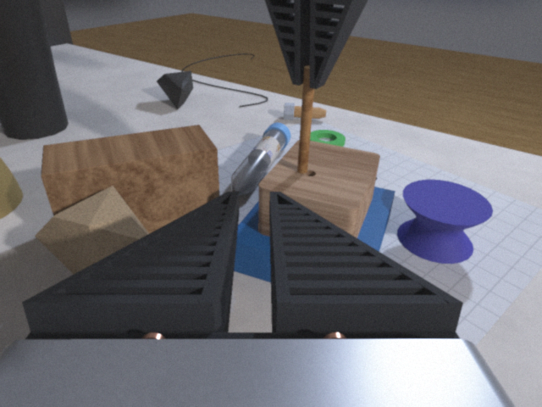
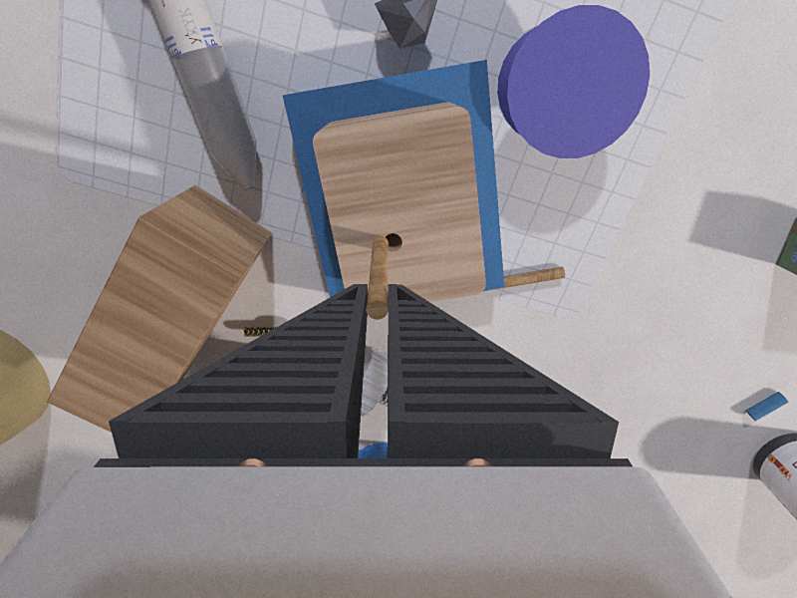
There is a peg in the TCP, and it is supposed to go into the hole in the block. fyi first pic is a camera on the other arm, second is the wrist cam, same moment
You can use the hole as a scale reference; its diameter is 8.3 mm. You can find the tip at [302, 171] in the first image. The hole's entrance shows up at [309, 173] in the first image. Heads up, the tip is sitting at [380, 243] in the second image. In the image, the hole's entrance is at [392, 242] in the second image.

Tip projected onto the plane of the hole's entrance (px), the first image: [302, 171]

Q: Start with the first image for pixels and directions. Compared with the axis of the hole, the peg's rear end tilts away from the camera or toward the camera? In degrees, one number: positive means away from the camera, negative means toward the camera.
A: 0.0
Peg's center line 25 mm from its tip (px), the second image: [379, 263]

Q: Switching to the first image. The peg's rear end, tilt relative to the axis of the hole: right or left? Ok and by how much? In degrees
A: 0.0 degrees

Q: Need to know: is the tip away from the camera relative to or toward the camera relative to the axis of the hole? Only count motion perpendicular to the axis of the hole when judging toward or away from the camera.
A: Away
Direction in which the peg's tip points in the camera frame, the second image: [-0.02, -0.41, 0.91]
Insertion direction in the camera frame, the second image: [-0.02, -0.41, 0.91]
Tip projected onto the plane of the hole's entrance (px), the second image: [380, 243]
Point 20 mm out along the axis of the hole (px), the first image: [312, 145]
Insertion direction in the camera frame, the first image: [-0.02, 0.84, 0.54]
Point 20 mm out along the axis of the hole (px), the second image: [393, 258]
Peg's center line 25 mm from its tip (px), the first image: [305, 135]
